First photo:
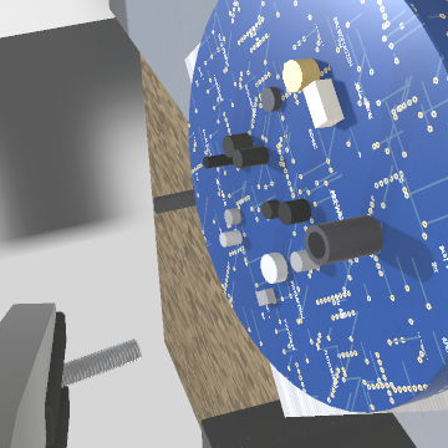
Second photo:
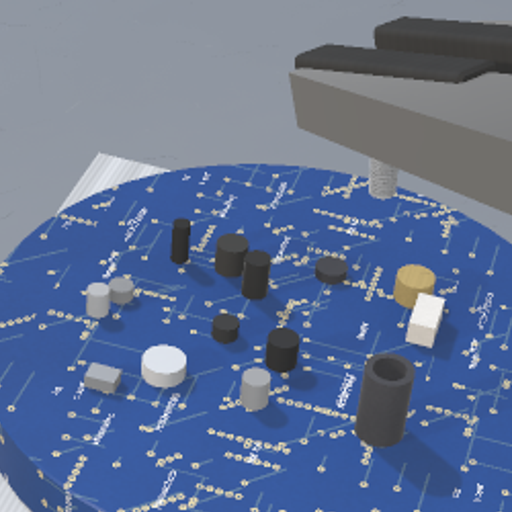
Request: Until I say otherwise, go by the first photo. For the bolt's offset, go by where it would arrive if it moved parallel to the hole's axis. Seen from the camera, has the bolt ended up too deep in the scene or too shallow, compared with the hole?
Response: Too deep
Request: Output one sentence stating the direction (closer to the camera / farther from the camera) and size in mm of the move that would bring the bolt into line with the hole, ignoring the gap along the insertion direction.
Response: Move it 3.5 mm closer to the camera.
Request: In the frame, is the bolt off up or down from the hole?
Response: down
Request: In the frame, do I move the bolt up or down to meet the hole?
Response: up
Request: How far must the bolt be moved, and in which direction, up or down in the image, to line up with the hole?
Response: 11.5 mm up
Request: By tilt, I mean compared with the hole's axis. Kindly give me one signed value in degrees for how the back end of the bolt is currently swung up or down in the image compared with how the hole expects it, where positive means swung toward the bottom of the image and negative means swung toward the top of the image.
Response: +6°
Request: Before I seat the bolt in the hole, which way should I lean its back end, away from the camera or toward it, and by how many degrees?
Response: Toward the camera, by 3 degrees.
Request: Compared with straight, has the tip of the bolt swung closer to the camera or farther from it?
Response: closer
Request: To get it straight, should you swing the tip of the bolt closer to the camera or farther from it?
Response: farther
